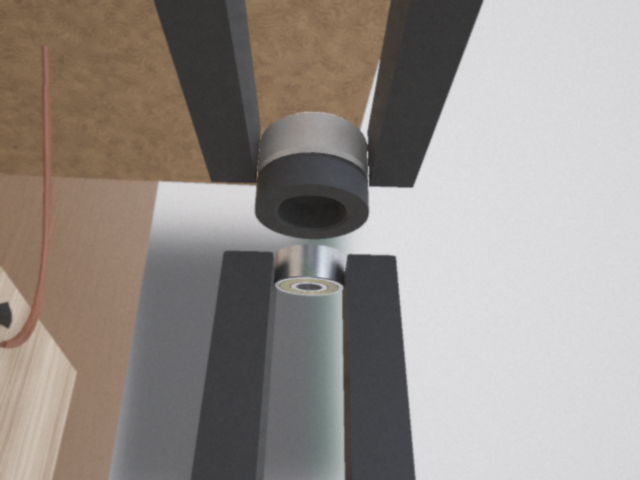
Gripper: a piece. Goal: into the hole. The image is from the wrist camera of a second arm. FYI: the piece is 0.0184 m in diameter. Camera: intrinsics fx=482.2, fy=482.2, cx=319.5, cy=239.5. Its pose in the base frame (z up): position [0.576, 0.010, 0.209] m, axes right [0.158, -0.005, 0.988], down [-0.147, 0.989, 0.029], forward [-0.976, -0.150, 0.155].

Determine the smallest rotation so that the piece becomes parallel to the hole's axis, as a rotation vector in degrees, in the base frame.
[0, 0, -5]
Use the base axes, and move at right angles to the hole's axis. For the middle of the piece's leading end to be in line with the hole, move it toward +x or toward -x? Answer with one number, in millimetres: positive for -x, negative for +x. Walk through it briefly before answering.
Move to the right ≈ 0.0 mm, along [0.14, 0.02, 0.99]
Move further from the camera ≈ -2.1 mm, along [-0.95, 0.29, 0.12]
x: 0.0 × 0.14 + -2.1 × -0.95 = 2.0 mm
=> -2.0
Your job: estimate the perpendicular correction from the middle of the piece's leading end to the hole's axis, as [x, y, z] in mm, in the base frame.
[2.0, -0.6, -0.2]
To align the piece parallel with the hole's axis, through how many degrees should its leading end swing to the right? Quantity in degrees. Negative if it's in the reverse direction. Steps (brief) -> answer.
Leading end at [310, 256]
10 mm back along its center line: [308, 292]
If it were straight, that would be at [309, 292]
The difference has a component of 0.7 px to the left
At about 3.87 px/mm, that's 0.7 / 3.87 = 0.2 mm
Its back end leans asin(0.2 / 10) = 1° that way, so its leading end points to the right
=> -1
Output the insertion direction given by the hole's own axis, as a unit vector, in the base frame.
[-0.28, -0.96, 0.06]
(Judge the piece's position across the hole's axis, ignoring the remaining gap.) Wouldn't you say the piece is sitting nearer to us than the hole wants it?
No
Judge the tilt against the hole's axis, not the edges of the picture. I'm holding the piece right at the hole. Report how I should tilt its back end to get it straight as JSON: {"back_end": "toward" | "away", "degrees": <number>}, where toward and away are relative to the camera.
{"back_end": "toward", "degrees": 5}
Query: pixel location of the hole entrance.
[311, 214]
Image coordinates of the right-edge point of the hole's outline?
[346, 215]
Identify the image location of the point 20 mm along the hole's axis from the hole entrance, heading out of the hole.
[309, 283]
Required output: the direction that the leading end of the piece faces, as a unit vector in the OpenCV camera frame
[0.04, -0.94, 0.35]
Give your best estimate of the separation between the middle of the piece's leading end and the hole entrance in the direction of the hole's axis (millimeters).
11.5 mm
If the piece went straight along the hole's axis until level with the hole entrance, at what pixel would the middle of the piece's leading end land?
[311, 218]
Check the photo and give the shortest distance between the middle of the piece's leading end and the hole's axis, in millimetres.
2.1 mm
